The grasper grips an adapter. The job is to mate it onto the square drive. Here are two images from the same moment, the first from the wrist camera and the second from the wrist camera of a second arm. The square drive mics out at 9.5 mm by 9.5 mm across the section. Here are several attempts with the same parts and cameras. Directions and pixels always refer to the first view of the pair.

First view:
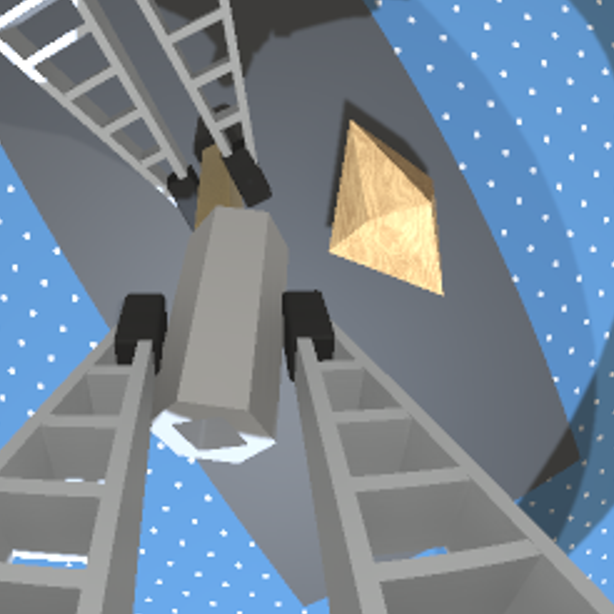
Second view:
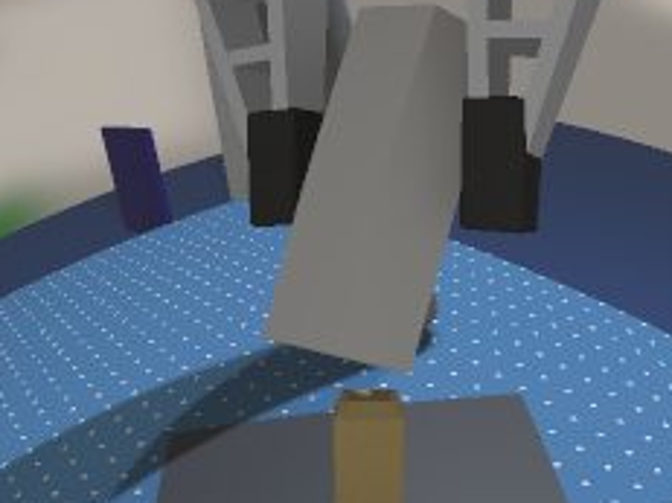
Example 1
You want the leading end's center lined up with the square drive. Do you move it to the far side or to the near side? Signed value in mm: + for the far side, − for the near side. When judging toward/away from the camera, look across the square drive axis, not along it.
1.3
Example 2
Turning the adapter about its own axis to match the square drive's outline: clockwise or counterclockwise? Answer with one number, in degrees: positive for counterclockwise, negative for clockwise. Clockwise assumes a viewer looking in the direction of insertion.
1
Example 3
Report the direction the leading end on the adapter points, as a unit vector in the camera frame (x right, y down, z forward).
[0.10, -0.71, 0.69]

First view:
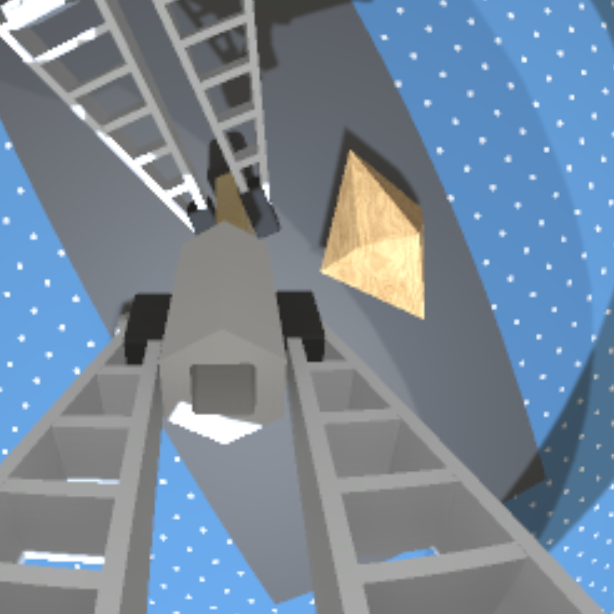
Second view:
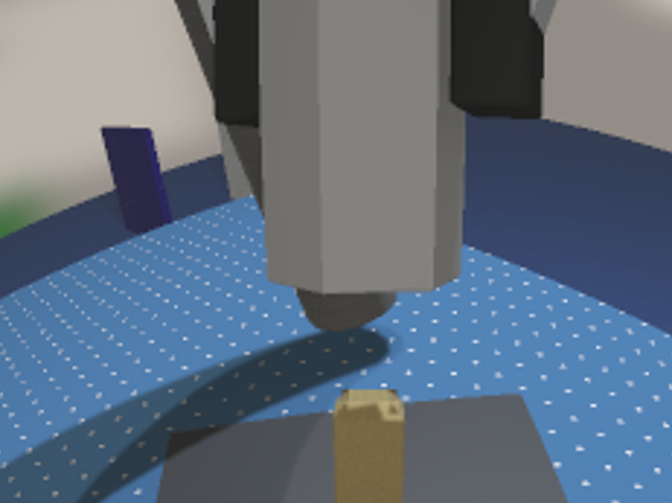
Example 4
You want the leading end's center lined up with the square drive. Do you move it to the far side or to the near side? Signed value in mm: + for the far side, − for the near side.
9.9
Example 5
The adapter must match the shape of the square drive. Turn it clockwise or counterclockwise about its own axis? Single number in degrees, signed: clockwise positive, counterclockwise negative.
-22
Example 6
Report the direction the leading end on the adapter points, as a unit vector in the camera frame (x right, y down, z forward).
[-0.01, -0.42, 0.91]
